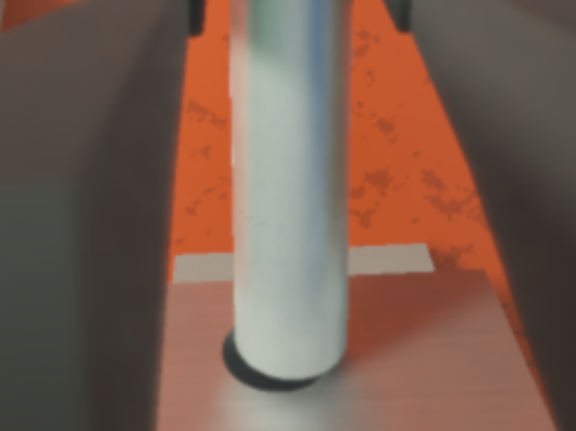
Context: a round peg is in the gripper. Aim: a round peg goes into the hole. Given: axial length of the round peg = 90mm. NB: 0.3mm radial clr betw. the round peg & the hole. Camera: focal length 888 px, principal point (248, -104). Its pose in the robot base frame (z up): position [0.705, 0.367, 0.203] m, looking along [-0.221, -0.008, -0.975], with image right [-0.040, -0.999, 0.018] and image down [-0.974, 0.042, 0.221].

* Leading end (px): (290, 343)
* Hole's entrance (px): (278, 349)
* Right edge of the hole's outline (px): (335, 347)
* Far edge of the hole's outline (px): (277, 310)
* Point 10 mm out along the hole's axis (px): (276, 298)
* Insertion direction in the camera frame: [0.04, 0.97, 0.22]
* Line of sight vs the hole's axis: 50°
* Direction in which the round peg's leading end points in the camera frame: [0.01, 0.97, 0.24]
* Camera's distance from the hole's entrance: 17.1 cm
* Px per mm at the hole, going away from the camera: 4.2
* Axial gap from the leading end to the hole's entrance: 1 mm
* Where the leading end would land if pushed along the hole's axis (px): (291, 349)
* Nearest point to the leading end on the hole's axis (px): (278, 342)
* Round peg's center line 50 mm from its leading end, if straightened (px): (281, 70)
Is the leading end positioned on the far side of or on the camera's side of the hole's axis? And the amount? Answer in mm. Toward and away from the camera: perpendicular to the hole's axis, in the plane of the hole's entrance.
0 mm
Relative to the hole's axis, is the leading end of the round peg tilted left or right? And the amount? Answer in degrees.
Left, 2°
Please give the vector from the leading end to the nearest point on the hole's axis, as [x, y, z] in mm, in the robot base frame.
[0.0, 2.1, -0.3]
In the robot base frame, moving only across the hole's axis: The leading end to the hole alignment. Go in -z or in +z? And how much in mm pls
0 mm
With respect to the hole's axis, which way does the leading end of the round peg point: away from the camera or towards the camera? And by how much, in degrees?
Away, 1°
